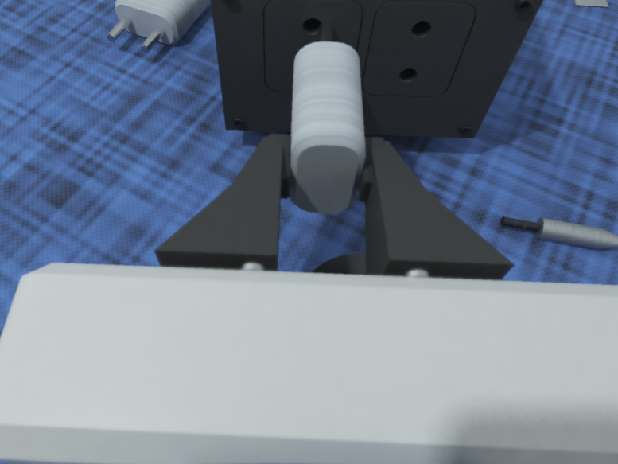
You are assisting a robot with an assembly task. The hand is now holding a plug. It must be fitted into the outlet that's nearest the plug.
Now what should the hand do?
Shift the plug 4 mm to the left. Then slide it straight in.

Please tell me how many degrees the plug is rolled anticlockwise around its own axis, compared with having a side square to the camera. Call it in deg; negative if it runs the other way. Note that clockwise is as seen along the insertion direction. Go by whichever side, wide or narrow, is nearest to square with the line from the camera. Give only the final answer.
-5.3

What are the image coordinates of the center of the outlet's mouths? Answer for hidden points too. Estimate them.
[310, 50]

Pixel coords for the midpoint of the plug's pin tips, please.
[323, 50]

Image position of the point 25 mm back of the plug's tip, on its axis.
[324, 104]

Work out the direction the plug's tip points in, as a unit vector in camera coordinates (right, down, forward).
[0.04, -0.84, 0.53]

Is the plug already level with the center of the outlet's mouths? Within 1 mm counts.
yes

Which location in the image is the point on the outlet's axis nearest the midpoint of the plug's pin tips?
[310, 50]

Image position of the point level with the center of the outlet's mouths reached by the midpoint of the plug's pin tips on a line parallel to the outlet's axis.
[323, 50]
